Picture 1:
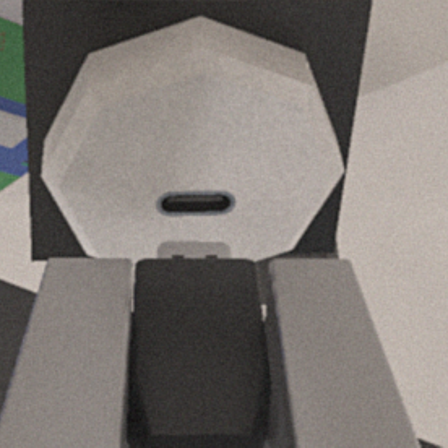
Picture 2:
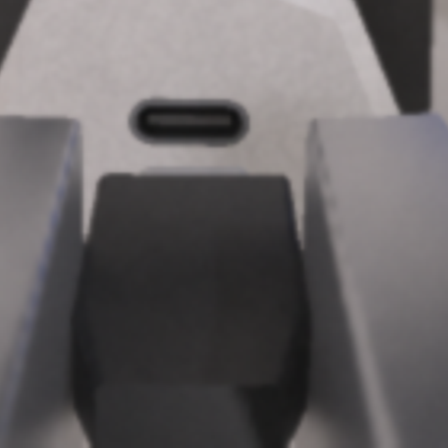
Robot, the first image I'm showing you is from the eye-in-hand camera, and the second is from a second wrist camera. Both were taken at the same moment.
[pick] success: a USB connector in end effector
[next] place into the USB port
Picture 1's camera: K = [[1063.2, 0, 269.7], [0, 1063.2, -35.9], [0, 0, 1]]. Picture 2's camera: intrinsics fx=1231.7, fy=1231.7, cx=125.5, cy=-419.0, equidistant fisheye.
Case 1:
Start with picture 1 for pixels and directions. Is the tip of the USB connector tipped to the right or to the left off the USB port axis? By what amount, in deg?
Right, 2°
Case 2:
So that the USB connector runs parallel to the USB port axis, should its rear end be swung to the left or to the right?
Right
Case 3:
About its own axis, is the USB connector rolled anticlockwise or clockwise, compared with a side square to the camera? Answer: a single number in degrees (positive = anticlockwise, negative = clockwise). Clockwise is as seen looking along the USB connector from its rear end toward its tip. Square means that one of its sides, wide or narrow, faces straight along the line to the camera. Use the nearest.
-4
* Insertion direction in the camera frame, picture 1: [-0.12, -0.50, 0.86]
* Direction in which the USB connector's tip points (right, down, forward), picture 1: [-0.08, -0.34, 0.94]
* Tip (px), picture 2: (193, 179)
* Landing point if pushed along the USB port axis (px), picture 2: (200, 147)
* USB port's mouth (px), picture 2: (188, 122)
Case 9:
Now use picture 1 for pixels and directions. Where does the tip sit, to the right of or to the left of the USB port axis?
Left
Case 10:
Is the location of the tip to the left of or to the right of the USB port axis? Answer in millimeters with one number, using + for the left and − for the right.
0.7
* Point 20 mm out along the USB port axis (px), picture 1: (207, 334)
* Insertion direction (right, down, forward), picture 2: [0.11, 0.21, 0.97]
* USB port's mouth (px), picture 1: (195, 203)
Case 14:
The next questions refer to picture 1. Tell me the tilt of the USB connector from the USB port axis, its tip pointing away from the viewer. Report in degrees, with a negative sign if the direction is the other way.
10
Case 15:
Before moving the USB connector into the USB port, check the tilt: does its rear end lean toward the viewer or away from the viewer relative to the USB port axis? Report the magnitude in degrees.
Toward, 10°
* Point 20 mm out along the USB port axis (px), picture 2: (171, 189)
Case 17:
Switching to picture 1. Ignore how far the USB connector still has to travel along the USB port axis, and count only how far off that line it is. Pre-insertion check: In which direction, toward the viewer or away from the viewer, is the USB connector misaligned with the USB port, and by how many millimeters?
Toward the viewer, 2.2 mm
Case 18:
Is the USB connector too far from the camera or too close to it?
Too close to the camera, by 2.2 mm.
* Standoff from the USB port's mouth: 9.8 mm
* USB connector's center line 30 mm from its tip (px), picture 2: (189, 420)
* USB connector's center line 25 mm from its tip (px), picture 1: (198, 411)
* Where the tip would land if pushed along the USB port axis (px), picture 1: (188, 190)
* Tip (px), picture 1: (193, 249)
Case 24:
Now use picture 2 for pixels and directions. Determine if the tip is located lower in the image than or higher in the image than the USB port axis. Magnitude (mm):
Lower, 2.1 mm
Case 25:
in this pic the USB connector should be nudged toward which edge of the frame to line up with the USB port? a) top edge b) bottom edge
a
